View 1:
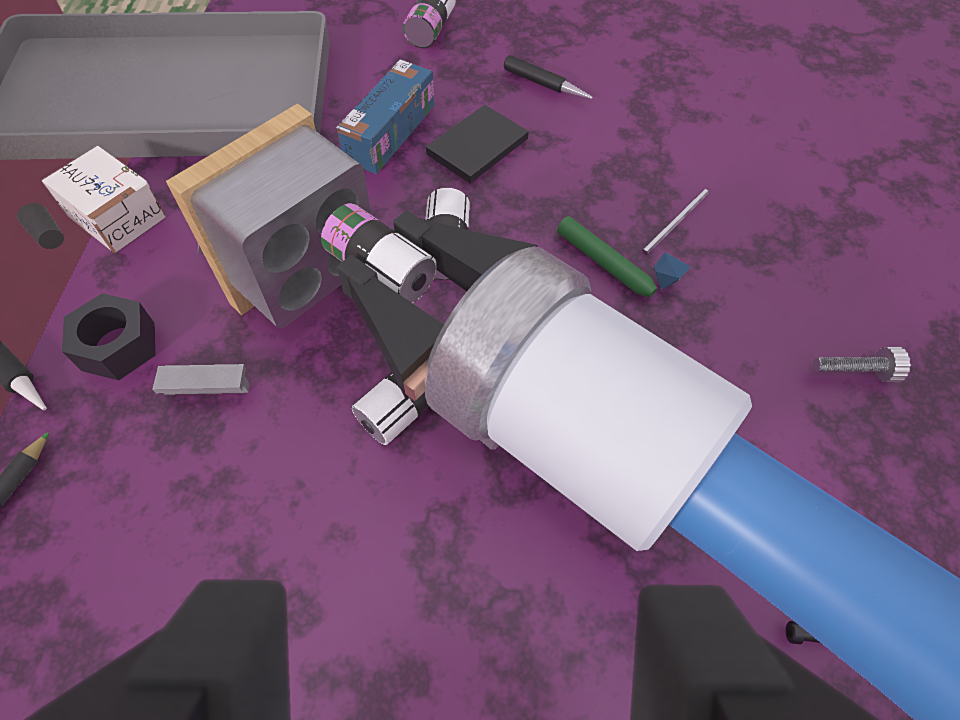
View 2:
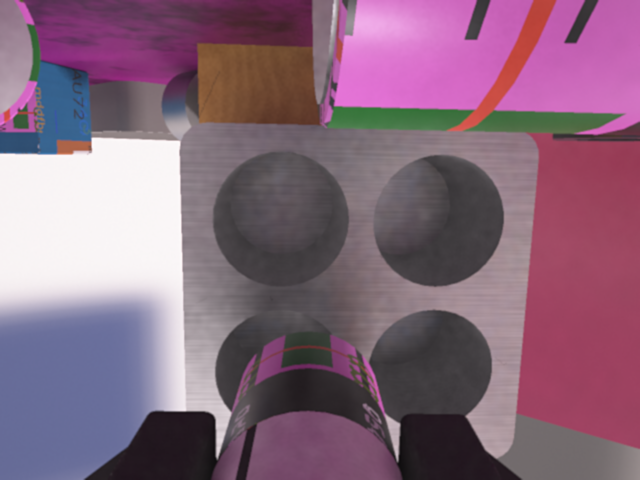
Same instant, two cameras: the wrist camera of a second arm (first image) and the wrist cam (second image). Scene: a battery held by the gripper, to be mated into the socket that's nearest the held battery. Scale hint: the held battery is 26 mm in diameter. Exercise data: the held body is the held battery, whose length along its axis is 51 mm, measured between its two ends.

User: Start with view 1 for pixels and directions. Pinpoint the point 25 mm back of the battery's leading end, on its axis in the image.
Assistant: (378, 253)
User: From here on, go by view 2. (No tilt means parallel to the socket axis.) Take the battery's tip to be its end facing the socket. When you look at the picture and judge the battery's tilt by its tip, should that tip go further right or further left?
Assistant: The tip should go further left.
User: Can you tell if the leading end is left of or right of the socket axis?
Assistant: Right
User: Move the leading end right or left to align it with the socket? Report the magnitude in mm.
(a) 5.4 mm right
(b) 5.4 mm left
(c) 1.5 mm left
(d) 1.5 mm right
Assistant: b
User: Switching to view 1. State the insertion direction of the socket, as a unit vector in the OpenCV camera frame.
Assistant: [-0.73, -0.60, 0.34]
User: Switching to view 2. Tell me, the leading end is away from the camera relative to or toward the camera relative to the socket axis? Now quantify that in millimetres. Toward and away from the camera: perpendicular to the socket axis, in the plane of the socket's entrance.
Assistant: 1.0 mm away
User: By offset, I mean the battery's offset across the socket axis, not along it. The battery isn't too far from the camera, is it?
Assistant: Yes, it is.
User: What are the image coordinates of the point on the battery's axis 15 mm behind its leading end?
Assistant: (307, 441)
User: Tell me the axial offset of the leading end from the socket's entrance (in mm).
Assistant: 9.1
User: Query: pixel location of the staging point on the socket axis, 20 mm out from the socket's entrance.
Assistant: (279, 423)
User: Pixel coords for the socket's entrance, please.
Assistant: (280, 372)
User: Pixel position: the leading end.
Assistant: (308, 396)
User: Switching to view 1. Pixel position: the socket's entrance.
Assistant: (337, 212)
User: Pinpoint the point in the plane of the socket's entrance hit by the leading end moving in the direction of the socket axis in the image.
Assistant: (329, 217)
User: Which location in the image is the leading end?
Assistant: (341, 227)
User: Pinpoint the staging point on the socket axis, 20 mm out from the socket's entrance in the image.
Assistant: (365, 234)
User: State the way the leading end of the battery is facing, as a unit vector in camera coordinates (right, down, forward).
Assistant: [-0.76, -0.55, 0.33]
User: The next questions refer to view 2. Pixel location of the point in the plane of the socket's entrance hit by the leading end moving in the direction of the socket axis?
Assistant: (306, 375)
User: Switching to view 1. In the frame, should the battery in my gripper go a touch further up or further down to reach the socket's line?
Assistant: up
